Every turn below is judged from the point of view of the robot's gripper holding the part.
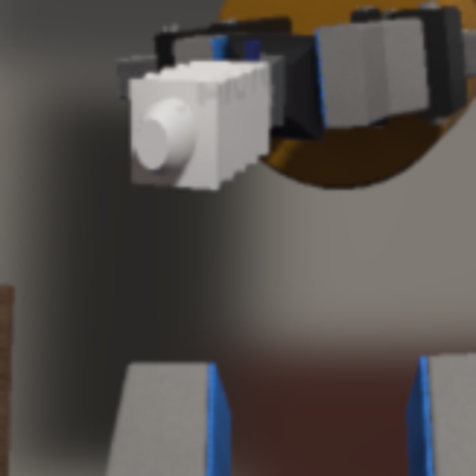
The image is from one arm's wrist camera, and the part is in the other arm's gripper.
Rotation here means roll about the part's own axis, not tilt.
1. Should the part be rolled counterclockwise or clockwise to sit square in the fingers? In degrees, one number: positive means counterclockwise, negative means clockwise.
-6
